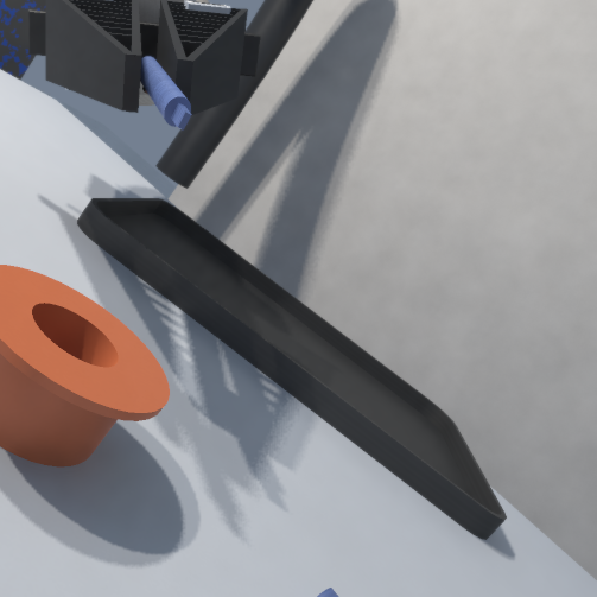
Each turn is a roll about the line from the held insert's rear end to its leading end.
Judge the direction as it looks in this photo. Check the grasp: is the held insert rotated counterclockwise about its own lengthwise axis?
No
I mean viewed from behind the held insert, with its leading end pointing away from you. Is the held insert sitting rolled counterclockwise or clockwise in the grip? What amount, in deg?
22.5° counterclockwise
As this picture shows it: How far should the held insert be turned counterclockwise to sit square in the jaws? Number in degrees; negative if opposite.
22.5
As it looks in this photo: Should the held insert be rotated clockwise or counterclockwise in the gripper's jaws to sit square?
Counterclockwise
